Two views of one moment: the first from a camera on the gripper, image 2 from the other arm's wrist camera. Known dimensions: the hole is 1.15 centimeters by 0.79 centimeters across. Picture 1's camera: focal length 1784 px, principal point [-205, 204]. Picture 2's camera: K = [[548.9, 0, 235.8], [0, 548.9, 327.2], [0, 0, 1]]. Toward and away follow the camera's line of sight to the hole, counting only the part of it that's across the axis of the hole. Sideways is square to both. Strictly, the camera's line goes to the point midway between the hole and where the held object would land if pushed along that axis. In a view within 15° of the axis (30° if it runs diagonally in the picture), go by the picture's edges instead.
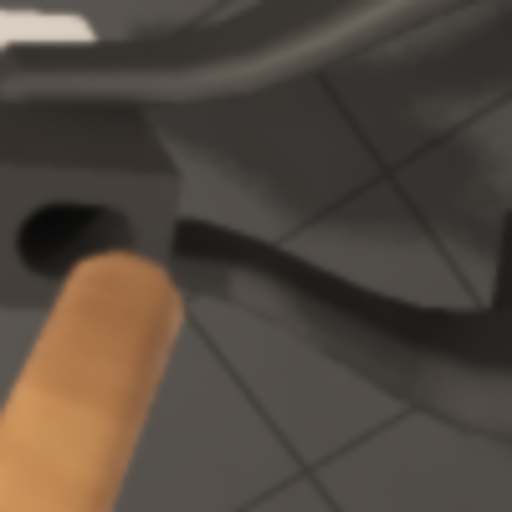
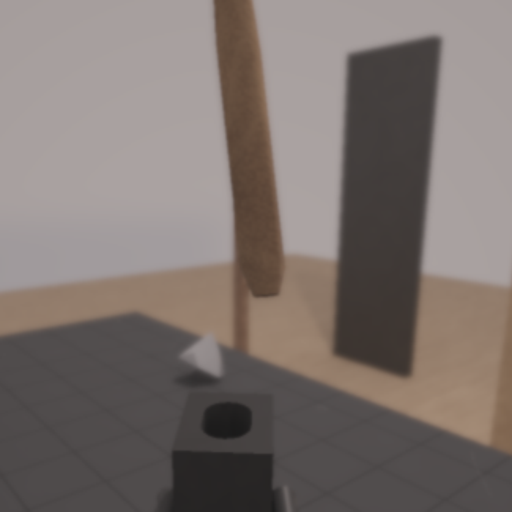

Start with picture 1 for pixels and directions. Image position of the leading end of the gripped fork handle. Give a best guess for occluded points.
[134, 275]

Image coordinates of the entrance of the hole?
[76, 242]

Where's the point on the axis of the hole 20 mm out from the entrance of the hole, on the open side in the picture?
[116, 333]

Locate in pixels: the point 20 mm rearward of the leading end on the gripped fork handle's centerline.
[79, 403]

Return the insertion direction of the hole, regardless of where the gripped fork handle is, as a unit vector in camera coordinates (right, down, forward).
[-0.02, -0.37, 0.93]

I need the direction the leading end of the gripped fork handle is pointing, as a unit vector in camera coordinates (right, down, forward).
[0.36, -0.44, 0.82]

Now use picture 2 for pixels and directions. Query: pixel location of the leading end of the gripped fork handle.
[266, 296]

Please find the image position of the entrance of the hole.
[227, 419]

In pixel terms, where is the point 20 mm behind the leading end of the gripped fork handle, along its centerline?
[251, 159]

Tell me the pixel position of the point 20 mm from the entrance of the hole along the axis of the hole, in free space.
[226, 299]

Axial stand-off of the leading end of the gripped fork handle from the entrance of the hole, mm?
20.8 mm

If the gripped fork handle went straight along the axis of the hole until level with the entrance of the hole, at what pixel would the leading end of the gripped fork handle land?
[263, 422]

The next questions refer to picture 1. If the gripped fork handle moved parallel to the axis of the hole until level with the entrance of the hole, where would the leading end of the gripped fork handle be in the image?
[90, 186]

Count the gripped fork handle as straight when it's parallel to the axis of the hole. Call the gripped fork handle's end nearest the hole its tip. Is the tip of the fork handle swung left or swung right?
It's swung right.

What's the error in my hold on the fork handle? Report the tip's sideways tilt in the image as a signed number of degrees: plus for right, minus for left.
23°

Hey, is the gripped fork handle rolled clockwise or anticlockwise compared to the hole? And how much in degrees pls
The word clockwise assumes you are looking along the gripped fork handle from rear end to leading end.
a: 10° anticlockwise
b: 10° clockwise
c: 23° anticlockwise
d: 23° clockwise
b

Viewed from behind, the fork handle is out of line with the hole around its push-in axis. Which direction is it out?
Clockwise

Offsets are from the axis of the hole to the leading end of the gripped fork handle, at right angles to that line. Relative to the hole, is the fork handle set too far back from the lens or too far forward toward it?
Too far forward toward the lens, 4.7 mm.
